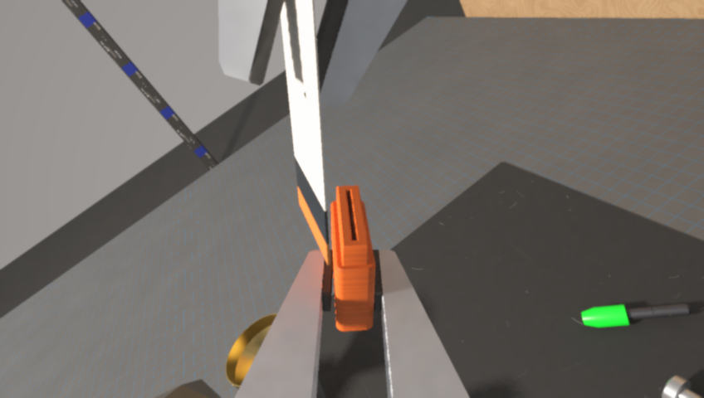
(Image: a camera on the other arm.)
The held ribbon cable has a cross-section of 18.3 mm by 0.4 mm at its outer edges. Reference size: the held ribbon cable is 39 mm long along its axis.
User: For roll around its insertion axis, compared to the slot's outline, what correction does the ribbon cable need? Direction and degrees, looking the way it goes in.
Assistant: Clockwise 15°
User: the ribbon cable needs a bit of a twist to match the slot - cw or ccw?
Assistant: cw
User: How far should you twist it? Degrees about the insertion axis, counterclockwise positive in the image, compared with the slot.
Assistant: -15
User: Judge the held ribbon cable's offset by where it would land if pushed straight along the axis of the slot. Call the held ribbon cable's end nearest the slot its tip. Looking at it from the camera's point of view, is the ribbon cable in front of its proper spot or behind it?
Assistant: front
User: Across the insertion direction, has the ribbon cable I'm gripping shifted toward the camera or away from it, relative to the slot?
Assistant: It has shifted toward the camera.
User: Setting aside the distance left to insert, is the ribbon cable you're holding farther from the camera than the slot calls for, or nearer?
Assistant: Nearer
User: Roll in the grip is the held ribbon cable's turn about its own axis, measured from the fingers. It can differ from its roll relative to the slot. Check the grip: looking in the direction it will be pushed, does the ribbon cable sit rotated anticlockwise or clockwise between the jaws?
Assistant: It sits rotated anticlockwise between the jaws.
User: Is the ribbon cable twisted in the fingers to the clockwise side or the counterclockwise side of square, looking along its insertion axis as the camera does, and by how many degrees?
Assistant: the counterclockwise side, 12 degrees
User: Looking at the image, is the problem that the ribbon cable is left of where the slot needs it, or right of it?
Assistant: It's left of it.
